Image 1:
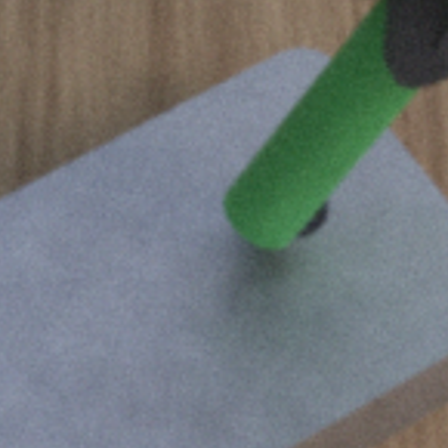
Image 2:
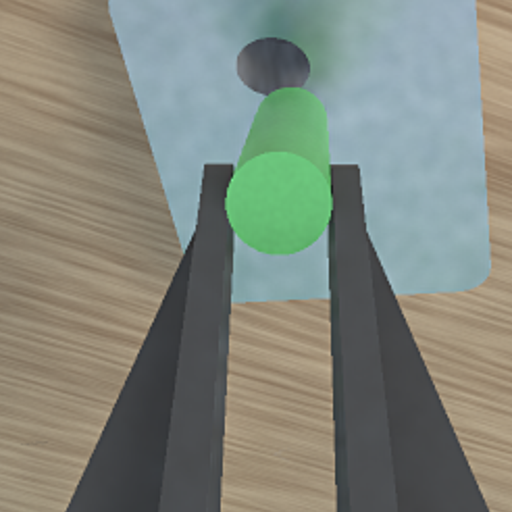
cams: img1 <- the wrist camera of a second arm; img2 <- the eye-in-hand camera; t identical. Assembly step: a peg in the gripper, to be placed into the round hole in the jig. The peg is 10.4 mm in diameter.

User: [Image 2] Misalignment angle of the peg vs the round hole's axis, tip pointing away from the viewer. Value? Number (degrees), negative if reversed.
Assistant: 32
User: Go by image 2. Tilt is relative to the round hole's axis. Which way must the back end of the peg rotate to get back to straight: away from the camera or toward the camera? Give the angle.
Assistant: Away from the camera, 32°
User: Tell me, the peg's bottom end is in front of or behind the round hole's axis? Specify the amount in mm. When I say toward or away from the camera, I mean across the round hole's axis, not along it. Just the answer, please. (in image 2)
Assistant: 5.3 mm behind
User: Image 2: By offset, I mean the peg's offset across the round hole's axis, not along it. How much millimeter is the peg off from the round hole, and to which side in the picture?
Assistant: 3.5 mm to the right
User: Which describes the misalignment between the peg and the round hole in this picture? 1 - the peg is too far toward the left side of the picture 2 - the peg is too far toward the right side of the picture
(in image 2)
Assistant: 2
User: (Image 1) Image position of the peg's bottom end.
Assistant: (258,216)
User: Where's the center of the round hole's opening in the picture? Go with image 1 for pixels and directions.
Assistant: (288,205)
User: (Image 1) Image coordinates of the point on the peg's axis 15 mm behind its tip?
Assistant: (319,142)
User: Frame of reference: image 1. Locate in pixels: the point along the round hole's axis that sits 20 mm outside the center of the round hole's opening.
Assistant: (290,120)
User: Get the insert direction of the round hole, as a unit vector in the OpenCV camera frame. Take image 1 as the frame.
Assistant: [0.03, 0.52, 0.85]
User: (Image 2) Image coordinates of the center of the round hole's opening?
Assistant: (272,67)
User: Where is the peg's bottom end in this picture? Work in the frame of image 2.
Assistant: (291,123)
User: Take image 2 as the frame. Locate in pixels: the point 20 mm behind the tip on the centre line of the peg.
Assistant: (287,148)
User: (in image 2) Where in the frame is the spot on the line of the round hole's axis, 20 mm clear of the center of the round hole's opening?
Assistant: (261,163)
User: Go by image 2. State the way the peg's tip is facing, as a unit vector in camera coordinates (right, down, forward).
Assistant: [0.04, -0.13, 0.99]
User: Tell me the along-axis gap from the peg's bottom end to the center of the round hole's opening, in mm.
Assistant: 5.6
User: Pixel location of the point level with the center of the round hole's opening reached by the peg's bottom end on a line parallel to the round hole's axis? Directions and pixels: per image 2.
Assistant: (293,98)
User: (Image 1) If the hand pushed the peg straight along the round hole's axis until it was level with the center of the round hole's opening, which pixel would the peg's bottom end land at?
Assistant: (259,238)
